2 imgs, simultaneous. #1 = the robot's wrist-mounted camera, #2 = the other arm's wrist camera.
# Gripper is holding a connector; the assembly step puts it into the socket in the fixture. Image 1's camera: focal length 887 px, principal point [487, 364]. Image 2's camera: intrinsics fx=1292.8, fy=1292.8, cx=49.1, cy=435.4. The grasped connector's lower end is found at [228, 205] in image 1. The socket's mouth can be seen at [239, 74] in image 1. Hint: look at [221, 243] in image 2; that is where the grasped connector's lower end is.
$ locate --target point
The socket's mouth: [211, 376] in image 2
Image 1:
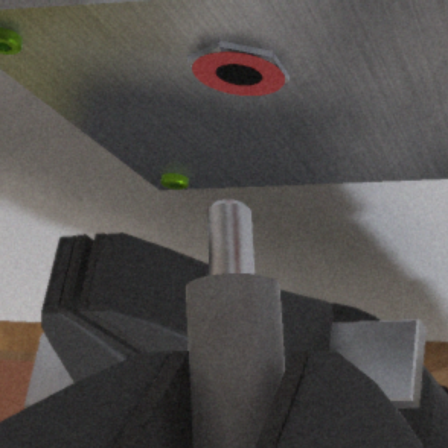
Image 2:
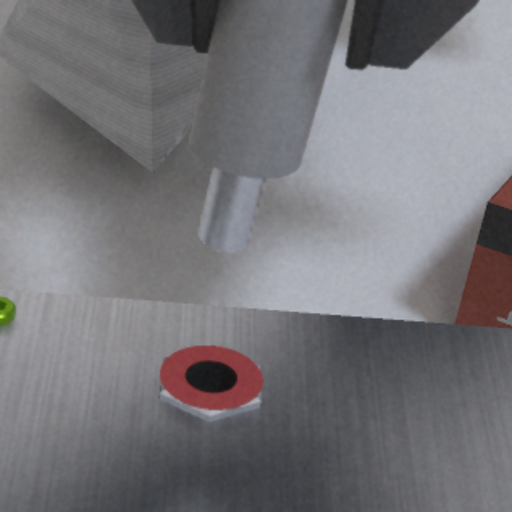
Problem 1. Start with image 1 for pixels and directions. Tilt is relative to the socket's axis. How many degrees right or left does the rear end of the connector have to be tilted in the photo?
6° left.

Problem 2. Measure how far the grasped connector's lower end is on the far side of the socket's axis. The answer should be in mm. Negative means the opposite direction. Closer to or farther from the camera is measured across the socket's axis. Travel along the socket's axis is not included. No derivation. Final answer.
0.3

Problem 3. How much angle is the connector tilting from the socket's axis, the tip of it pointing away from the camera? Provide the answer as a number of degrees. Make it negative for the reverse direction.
4

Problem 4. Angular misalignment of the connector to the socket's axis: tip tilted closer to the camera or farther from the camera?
Farther
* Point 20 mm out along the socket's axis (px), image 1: [232, 220]
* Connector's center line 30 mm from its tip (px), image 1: [241, 436]
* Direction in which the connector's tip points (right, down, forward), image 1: [-0.11, -0.97, 0.20]
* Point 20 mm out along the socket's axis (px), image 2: [229, 226]
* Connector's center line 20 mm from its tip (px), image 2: [266, 64]
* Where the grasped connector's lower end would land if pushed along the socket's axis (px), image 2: [206, 376]
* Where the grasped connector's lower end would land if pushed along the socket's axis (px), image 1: [235, 75]
